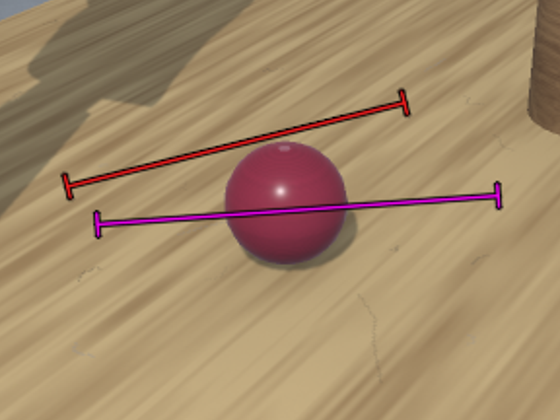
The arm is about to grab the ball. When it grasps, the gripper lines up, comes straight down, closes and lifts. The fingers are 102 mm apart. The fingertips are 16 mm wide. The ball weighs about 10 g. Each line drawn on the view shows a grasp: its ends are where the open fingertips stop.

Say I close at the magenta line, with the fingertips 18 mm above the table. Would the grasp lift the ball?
Yes.
